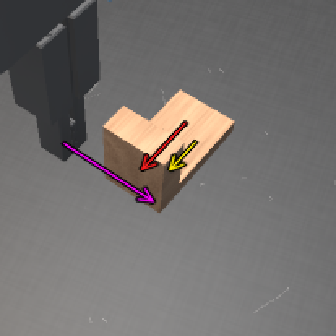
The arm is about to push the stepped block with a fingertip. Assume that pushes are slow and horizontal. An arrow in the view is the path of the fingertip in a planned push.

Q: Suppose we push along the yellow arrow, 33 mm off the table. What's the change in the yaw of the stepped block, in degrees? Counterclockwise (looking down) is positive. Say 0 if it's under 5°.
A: -21
